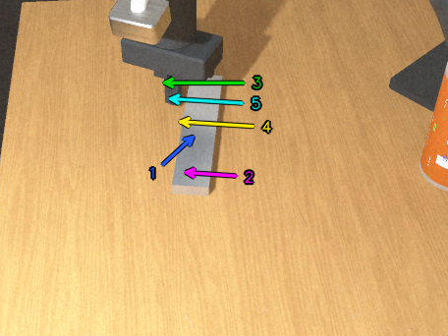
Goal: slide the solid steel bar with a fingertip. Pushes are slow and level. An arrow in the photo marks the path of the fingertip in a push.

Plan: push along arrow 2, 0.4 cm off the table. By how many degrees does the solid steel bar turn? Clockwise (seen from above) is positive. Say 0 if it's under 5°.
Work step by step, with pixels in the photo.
The push goes from [235, 175] to [186, 172].
In the photo, it goes mostly left.
The center of mass is at [199, 130].
The push's line passes below the center of mass.
Pushing left, below the center of mass, turns it clockwise.
Answer: 17
